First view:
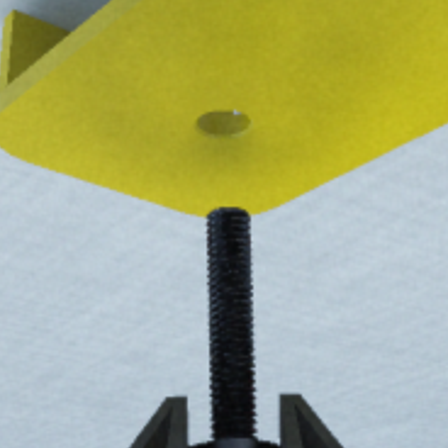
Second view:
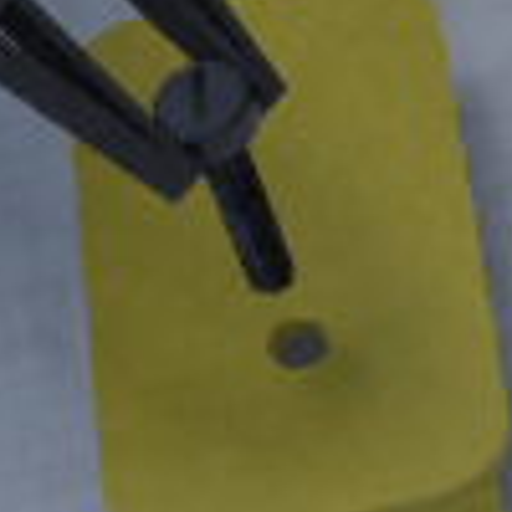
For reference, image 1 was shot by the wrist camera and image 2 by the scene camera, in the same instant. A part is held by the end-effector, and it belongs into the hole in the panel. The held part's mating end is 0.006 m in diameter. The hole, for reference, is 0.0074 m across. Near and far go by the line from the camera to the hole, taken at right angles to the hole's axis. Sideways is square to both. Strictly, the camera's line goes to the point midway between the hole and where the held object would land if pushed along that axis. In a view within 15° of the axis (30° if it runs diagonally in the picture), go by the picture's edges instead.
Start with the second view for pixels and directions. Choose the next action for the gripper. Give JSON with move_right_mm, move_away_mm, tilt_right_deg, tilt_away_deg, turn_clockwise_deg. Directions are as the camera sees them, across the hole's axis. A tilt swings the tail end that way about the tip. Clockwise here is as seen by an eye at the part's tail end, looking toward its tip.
{"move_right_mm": -0.1, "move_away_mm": -0.6, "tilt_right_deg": 0, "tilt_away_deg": 0, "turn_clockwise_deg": 0}
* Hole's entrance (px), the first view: (223, 125)
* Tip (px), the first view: (228, 215)
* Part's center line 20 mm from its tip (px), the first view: (232, 360)
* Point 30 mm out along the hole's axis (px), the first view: (228, 333)
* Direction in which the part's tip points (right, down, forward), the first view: [-0.02, -0.91, 0.41]
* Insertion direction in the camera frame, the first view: [-0.02, -0.91, 0.41]
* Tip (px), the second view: (272, 276)
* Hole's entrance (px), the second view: (298, 341)
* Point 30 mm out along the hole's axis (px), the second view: (242, 204)
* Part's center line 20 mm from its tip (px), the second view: (234, 181)
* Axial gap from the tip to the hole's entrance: 13.8 mm
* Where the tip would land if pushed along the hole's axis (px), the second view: (297, 337)
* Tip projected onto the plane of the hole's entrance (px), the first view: (226, 123)
